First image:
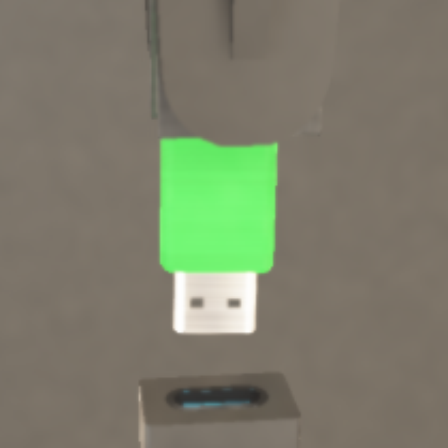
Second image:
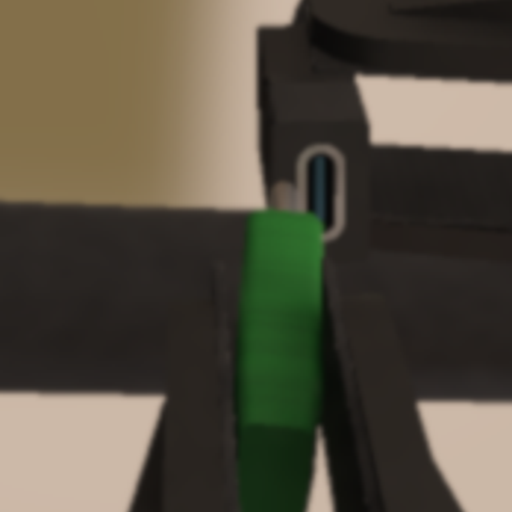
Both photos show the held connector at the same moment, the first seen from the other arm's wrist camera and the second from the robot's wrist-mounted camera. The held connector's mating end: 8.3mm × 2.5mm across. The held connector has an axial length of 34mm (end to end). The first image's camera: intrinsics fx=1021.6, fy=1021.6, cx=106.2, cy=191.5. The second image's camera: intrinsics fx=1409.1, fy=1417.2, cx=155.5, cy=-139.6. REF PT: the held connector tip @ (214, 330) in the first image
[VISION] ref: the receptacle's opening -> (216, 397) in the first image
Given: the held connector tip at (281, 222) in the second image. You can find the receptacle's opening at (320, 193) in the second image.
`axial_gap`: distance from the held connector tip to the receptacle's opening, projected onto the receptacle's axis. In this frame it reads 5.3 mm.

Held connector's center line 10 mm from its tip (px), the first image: (216, 234)
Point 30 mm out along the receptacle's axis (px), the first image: (217, 101)
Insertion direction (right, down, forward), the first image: [0.03, 0.95, 0.32]
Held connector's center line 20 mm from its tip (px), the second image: (277, 356)
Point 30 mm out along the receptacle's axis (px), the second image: (365, 406)
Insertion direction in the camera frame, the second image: [0.00, -0.29, 0.96]
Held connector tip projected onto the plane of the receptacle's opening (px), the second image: (277, 191)
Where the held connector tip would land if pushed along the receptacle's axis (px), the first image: (214, 377)

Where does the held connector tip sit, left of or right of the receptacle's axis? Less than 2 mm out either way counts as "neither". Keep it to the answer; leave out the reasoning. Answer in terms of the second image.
Left

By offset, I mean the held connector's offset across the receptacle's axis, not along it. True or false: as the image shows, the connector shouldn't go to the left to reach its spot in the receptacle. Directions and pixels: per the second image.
True

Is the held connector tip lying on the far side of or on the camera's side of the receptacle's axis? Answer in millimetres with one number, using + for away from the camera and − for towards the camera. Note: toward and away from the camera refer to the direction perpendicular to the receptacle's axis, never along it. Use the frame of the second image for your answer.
-0.9

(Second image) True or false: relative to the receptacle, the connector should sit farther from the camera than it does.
True

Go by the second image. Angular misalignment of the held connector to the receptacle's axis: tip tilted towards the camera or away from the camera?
Away

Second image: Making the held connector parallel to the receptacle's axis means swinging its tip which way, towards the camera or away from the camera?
Towards

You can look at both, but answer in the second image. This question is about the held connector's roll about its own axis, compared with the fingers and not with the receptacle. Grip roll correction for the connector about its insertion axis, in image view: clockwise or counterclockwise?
counterclockwise

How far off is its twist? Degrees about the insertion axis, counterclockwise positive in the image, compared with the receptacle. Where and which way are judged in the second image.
-5

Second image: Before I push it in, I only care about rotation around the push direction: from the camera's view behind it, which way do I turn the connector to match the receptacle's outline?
Counterclockwise

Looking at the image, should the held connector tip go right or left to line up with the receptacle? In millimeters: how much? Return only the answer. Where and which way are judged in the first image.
0.3 mm right

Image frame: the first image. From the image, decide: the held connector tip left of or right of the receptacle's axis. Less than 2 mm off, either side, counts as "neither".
neither

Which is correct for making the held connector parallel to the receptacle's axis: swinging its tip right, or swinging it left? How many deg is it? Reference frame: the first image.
1 deg right

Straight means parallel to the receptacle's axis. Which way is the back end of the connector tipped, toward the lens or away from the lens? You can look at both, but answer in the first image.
Away from the lens

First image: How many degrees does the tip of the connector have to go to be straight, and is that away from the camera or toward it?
6°, away from the camera
